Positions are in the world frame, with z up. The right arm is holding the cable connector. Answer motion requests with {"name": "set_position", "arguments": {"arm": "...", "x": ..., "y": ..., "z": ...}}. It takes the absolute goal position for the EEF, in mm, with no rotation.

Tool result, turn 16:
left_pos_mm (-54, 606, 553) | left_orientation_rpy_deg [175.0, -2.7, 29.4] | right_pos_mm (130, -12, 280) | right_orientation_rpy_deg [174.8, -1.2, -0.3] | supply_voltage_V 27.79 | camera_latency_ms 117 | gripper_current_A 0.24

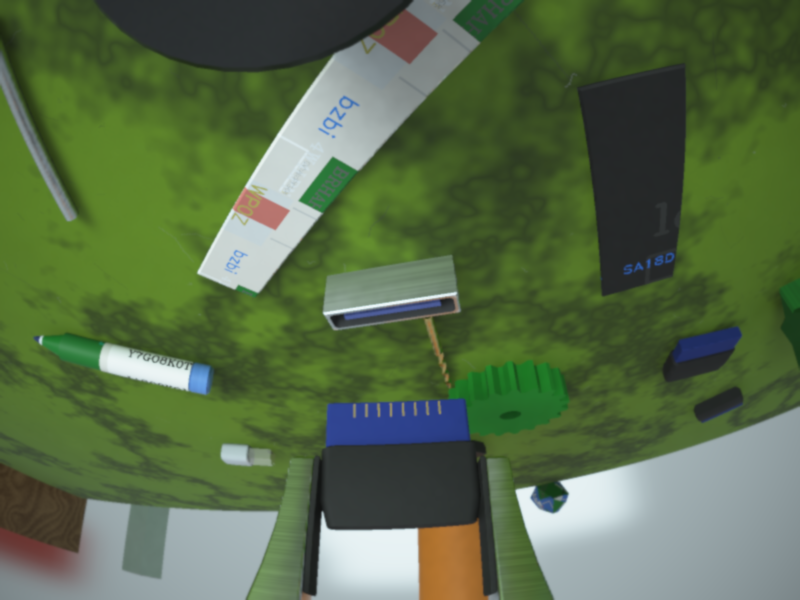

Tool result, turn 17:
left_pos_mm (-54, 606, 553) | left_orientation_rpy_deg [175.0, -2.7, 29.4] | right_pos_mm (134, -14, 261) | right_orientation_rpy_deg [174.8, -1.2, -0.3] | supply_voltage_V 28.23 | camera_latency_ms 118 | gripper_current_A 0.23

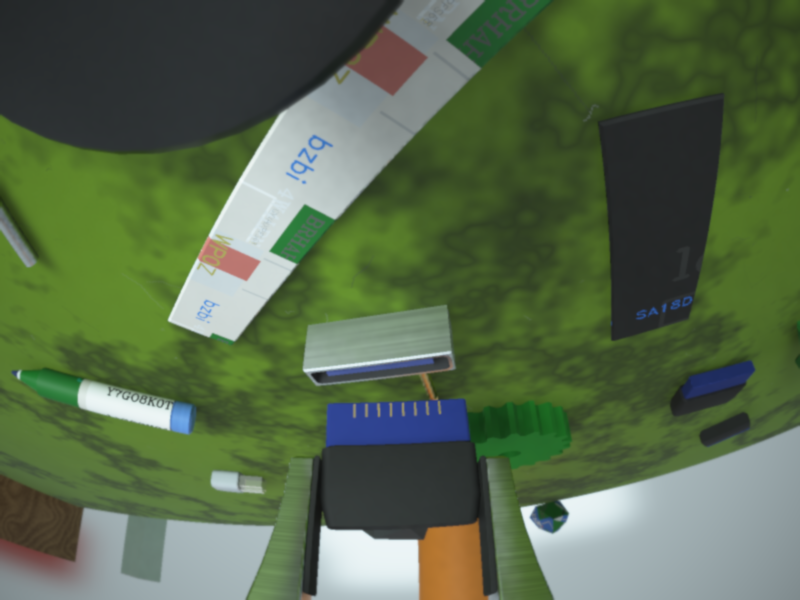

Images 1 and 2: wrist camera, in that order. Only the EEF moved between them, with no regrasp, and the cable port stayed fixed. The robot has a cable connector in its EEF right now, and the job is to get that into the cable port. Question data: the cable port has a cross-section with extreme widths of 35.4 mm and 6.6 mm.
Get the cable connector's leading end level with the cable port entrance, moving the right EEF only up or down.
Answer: {"name": "set_position", "arguments": {"arm": "right", "x": 134, "y": -14, "z": 254}}

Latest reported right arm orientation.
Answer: [174.8, -1.2, -0.3]
